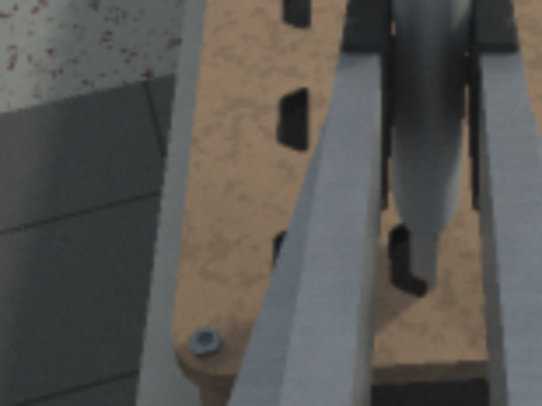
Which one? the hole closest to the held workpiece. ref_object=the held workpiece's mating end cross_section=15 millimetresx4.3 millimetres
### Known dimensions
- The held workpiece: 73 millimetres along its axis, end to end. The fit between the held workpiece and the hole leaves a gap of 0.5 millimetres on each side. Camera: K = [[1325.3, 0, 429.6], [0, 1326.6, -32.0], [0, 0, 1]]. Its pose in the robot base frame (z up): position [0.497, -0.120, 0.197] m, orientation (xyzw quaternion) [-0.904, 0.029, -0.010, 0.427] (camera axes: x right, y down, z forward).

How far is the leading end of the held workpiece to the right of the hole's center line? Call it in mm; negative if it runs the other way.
2.8

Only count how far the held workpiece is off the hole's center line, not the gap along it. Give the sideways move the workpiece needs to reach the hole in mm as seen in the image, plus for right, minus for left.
-2.8 mm

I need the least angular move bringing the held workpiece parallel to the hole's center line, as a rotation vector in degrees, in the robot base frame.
[-2, -2, 0]

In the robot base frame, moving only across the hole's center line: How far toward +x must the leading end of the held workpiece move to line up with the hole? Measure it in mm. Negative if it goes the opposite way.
-2.9

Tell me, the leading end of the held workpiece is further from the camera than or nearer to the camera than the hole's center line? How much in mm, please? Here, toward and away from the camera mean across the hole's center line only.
1.2 mm further

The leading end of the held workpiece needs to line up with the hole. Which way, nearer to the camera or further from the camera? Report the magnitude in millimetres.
1.2 mm nearer

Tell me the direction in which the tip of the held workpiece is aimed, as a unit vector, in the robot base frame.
[-0.03, 0.04, -1.00]

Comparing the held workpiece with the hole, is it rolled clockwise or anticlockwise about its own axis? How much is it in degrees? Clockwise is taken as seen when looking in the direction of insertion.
4° clockwise

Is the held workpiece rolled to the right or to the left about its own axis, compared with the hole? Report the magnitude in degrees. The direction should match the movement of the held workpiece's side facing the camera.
4° left

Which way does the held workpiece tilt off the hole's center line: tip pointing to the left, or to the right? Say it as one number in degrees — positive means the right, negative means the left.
-2

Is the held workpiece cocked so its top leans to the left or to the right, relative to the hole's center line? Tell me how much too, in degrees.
2° right

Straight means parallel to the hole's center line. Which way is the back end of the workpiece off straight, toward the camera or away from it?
Toward the camera, by 2°.

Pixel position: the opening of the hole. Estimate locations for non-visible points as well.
(406, 256)

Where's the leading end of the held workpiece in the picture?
(423, 248)

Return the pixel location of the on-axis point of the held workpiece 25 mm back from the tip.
(426, 147)

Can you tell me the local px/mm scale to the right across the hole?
6.1

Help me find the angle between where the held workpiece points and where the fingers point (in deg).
71

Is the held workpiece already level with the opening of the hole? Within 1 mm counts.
yes

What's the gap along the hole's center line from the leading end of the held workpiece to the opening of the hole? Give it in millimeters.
0.5 mm

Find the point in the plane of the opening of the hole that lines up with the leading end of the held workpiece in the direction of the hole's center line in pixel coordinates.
(423, 250)
